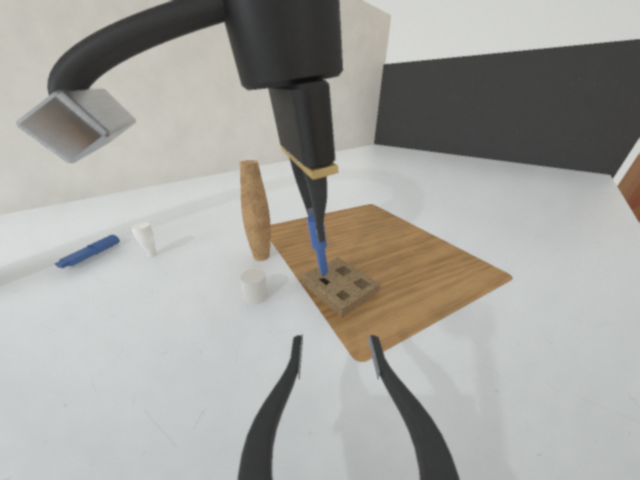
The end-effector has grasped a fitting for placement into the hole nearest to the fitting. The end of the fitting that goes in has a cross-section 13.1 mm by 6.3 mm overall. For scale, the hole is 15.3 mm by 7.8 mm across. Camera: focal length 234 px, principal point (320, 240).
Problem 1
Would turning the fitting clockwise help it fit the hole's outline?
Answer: No.
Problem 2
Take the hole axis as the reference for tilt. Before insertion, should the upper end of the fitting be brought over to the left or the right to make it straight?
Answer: right
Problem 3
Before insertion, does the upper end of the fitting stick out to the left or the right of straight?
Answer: left
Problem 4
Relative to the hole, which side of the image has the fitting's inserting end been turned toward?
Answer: Right
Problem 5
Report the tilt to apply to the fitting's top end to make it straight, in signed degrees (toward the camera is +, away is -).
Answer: -7°
